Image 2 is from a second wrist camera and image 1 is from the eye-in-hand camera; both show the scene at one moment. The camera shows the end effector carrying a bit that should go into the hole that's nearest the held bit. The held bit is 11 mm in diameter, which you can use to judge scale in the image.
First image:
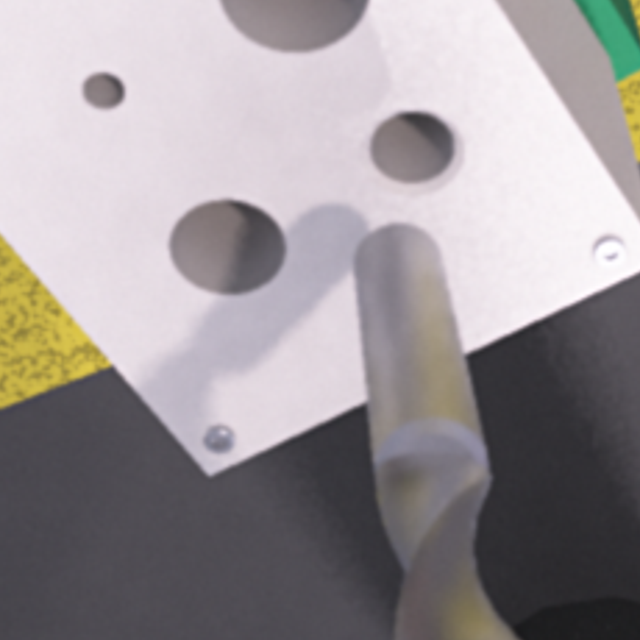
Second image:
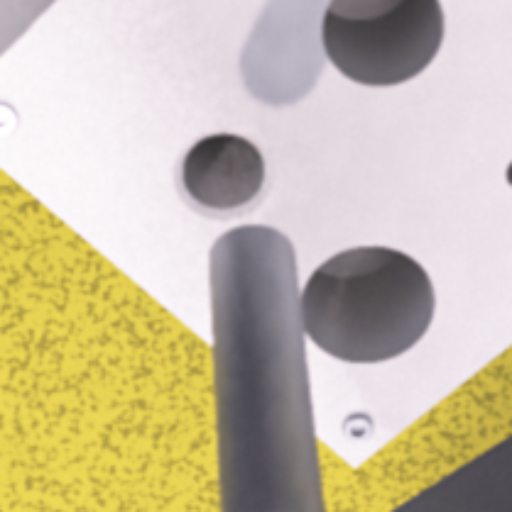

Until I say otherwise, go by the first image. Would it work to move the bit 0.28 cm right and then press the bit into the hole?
No. Tilt the bit's back end 3 degrees left and 12 degrees to the far side, pivoting on its leading end. Then make that move, and push it straight in.
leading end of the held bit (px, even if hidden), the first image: [397, 260]
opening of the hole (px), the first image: [412, 152]
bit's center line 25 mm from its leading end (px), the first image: [413, 356]
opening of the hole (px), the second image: [223, 175]
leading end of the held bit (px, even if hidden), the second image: [251, 252]
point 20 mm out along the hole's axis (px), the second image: [227, 240]
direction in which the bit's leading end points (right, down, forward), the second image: [-0.02, -0.67, 0.75]
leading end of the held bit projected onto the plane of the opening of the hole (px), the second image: [243, 172]
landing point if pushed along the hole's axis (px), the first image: [391, 151]
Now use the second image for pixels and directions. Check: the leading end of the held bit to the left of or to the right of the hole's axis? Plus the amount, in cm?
right, 0.28 cm
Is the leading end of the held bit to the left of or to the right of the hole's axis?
right
